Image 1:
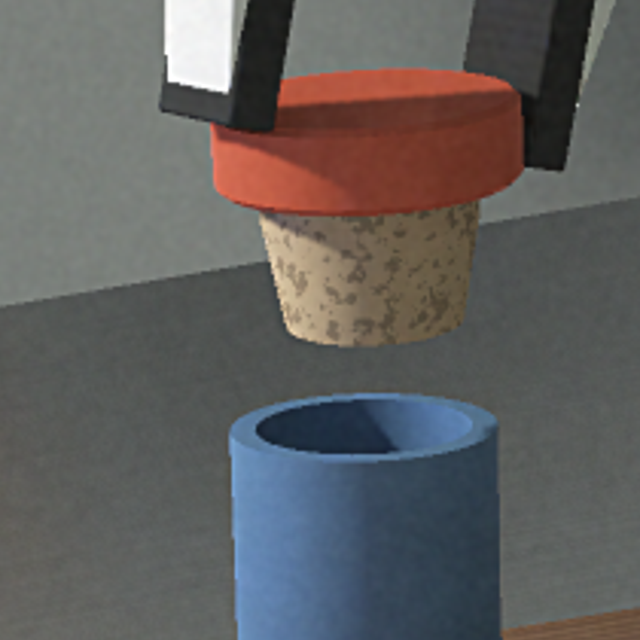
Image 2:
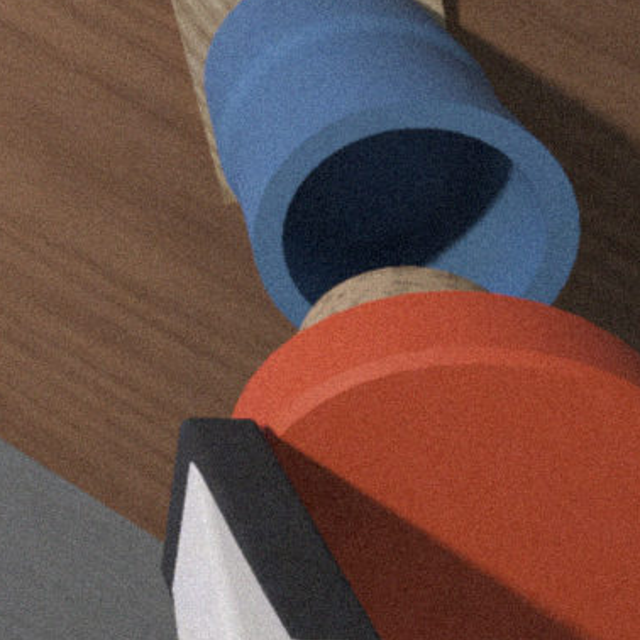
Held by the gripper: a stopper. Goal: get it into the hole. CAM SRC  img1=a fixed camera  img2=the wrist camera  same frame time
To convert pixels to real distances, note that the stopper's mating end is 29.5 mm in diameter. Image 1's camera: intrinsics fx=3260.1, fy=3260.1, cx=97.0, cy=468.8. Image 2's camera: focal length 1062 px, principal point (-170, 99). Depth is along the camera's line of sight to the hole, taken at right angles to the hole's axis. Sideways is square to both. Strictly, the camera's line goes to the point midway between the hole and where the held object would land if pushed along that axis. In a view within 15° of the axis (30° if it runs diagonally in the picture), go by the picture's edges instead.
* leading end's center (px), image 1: (375, 321)
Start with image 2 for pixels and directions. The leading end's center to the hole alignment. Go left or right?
right
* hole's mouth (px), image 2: (410, 238)
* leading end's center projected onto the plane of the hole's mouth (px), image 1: (378, 440)
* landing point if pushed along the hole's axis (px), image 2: (376, 288)
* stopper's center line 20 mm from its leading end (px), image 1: (368, 177)
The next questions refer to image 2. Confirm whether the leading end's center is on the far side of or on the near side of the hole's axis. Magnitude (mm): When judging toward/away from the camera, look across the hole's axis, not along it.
5.0 mm to the far side
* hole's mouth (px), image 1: (363, 426)
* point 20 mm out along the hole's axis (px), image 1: (359, 286)
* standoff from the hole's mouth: 16.7 mm
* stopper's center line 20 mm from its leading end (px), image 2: (447, 471)
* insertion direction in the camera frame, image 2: [0.25, -0.33, 0.91]
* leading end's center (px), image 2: (407, 358)
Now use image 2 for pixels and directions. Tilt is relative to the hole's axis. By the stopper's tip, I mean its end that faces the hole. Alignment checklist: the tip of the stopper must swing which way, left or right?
left
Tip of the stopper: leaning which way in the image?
Right
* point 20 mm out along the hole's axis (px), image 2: (455, 320)
